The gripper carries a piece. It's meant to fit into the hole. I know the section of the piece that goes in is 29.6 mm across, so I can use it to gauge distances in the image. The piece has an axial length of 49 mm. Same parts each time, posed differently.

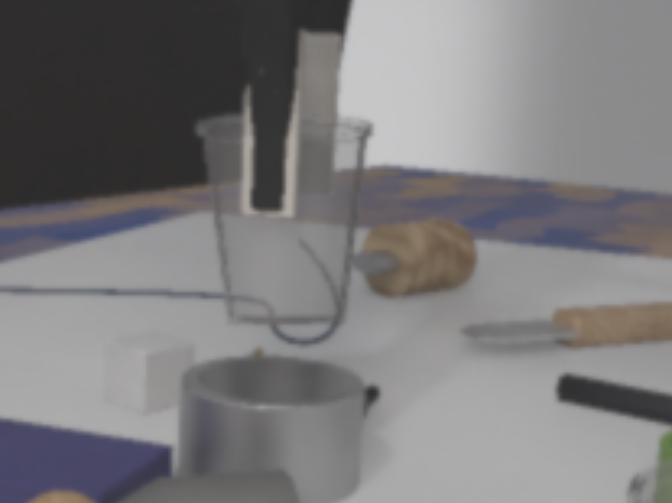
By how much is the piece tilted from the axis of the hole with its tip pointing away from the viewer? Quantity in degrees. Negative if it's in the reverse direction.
-11
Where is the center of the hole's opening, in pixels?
(273, 379)
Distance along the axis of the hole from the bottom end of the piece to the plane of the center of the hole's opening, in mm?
11.4 mm

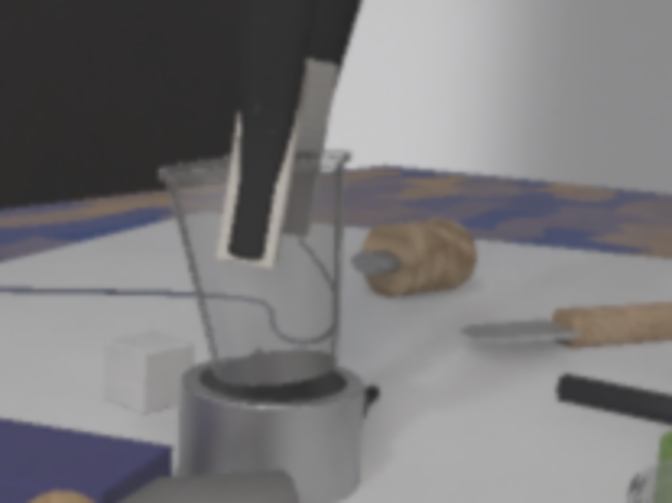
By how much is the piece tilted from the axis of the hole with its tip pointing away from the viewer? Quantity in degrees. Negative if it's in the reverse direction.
-1
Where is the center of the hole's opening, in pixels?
(273, 379)
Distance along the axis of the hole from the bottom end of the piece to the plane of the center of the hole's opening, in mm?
4.3 mm

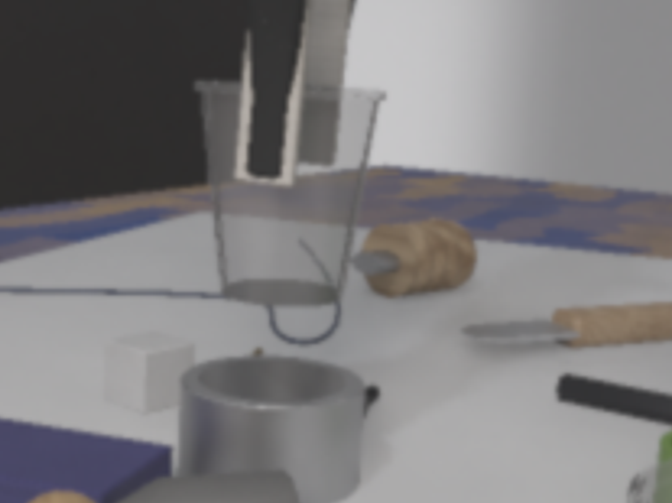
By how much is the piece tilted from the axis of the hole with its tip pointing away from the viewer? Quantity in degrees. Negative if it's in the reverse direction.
0
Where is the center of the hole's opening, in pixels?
(273, 379)
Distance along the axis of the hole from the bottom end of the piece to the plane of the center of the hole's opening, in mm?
20.9 mm

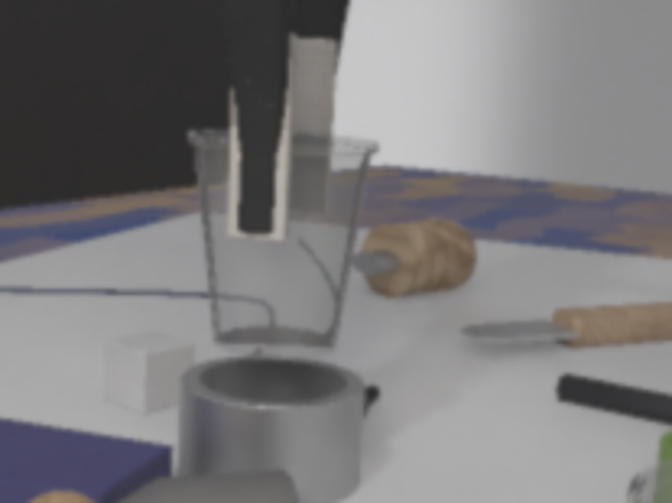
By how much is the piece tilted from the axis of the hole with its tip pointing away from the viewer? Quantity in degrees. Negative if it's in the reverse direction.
0
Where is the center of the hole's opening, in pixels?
(273, 379)
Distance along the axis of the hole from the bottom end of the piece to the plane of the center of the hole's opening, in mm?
9.0 mm

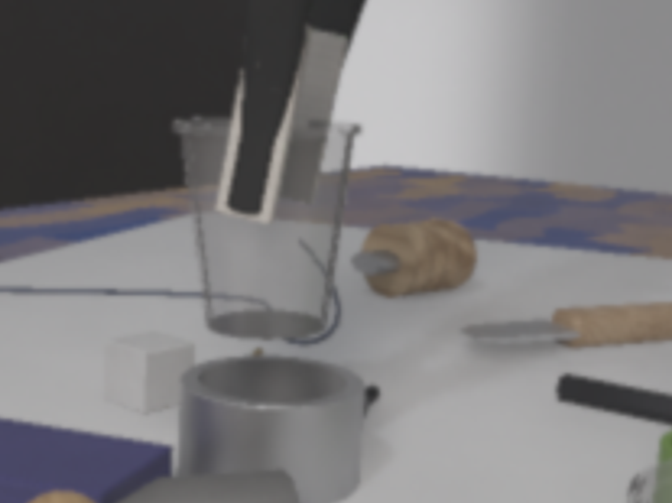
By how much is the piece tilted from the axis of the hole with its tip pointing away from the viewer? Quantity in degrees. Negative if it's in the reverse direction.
0
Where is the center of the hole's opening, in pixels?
(273, 379)
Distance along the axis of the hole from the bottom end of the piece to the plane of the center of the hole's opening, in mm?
11.9 mm

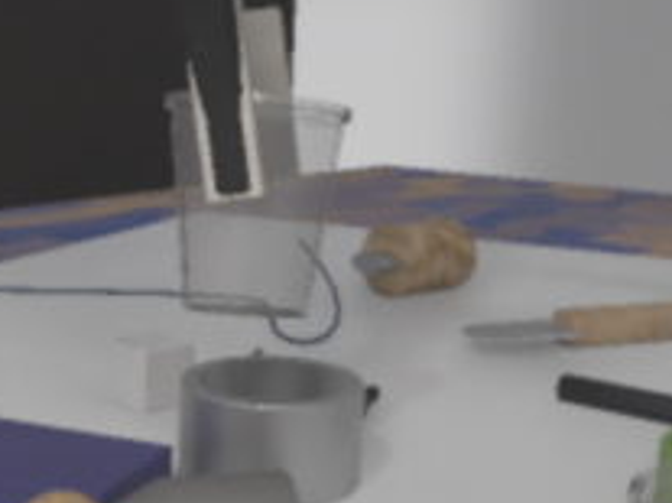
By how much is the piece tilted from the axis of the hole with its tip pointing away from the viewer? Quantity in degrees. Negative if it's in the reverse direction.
-9
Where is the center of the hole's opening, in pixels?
(273, 379)
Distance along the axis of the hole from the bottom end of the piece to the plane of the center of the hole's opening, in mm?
16.6 mm

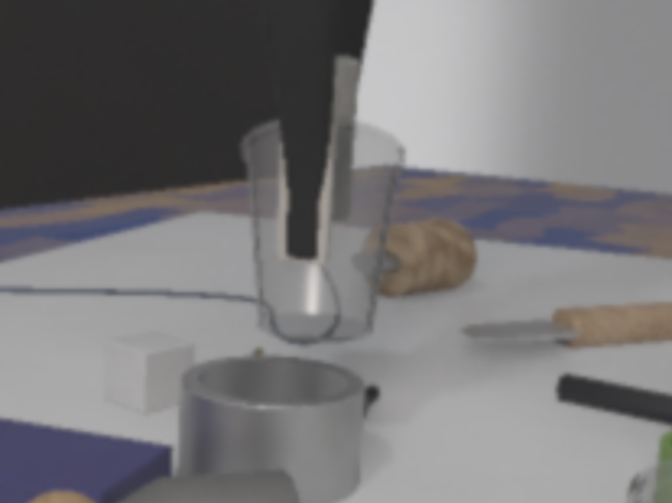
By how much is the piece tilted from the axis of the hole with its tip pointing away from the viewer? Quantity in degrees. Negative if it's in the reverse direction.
-28
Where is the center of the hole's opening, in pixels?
(273, 379)
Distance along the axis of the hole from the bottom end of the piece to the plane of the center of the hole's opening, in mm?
8.7 mm
